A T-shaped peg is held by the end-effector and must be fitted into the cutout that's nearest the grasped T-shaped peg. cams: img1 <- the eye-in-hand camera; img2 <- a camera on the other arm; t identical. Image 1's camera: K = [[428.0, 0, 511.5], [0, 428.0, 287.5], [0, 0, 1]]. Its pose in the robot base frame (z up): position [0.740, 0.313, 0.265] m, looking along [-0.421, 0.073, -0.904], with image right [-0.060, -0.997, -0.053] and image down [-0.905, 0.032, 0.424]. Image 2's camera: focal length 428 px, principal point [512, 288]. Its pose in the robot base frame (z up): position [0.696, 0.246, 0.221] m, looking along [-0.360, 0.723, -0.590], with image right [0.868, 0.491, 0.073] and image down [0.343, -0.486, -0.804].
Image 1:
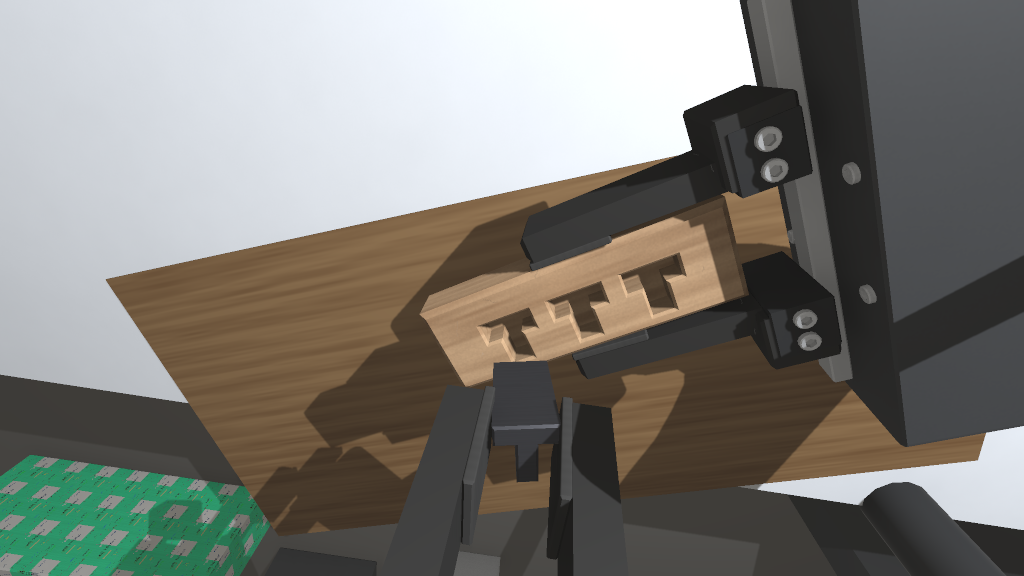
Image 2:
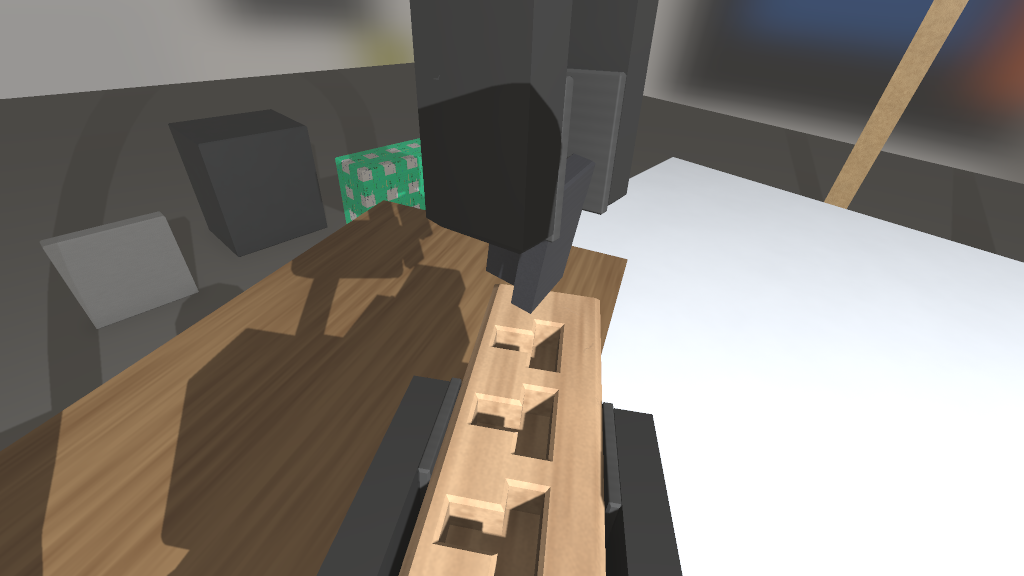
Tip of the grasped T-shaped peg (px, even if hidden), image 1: [520, 384]
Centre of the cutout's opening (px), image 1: [513, 339]
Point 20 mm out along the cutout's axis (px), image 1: [510, 376]
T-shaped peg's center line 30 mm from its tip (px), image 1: [526, 452]
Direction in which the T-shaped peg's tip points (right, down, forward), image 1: [-0.03, -0.31, 0.95]
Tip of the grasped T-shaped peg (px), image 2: [518, 281]
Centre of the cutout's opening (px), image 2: [526, 340]
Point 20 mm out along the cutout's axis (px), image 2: [534, 279]
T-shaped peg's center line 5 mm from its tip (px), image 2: [521, 265]
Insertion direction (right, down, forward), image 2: [-0.07, 0.81, 0.59]
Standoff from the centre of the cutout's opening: 0.0199 m
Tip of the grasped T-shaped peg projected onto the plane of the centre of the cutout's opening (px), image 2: [512, 343]
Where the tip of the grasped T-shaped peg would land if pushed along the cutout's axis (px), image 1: [522, 346]
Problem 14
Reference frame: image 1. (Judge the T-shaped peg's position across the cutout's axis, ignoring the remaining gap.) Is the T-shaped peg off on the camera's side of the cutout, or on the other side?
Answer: the other side
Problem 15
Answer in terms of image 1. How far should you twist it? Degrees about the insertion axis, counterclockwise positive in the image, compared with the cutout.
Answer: +22
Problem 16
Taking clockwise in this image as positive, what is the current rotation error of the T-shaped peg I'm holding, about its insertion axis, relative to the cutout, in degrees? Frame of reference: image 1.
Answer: +22°
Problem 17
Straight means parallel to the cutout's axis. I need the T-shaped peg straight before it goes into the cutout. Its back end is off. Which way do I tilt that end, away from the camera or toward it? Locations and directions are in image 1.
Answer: Away from the camera.
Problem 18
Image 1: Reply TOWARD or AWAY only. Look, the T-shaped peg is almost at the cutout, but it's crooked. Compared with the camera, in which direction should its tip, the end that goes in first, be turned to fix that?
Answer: TOWARD
